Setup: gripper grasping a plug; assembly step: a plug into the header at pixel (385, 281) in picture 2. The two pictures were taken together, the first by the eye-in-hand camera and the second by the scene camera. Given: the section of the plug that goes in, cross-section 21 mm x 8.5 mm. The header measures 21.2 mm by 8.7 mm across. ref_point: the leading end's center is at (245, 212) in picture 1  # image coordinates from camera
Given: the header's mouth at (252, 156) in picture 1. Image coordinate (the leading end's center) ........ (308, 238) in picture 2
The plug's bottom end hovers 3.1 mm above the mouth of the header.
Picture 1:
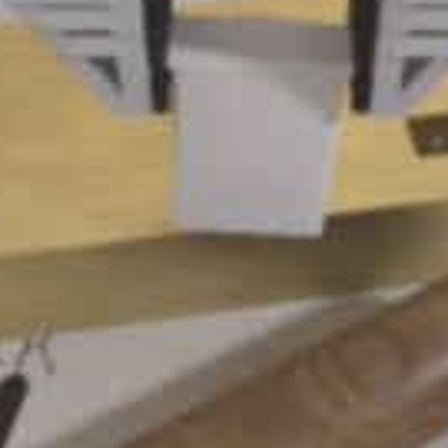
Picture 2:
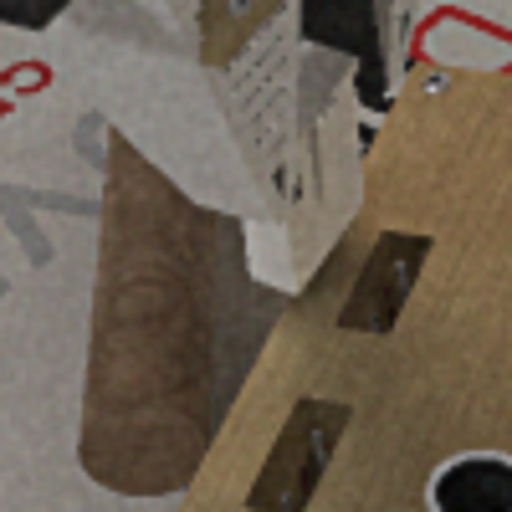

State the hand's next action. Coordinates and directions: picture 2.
Tilt the plug's upper end 2.6 degrees left and 7.3 degrees to the far side, pivoting on its leading end. Roll it 9.2 degrees counterclockwise, as seen from its upper end. Shift the plug 10.3 mm right and 8.7 mm to the near side. Then slide it straight in.
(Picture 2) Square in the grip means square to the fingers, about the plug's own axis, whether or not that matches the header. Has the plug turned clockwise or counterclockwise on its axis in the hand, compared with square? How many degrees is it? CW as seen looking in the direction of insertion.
counterclockwise, 0.2 degrees
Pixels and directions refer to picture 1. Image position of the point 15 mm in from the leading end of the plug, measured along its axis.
(252, 130)
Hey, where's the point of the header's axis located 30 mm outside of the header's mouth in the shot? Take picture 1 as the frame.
(251, 3)
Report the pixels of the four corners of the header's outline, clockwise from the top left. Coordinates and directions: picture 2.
(382, 229), (436, 237), (389, 336), (333, 326)
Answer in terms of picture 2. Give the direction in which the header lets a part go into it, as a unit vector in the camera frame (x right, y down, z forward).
[0.13, 0.84, 0.53]
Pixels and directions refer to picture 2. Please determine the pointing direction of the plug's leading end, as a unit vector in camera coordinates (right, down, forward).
[0.07, 0.77, 0.63]
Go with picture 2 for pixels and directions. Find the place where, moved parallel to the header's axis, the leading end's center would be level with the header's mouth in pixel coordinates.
(310, 254)
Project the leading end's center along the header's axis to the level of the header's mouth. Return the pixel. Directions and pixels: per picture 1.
(245, 226)
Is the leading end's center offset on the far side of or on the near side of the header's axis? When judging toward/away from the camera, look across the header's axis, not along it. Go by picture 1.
near side
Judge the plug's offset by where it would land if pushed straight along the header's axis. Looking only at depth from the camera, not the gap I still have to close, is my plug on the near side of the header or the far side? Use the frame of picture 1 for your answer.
It's on the near side.
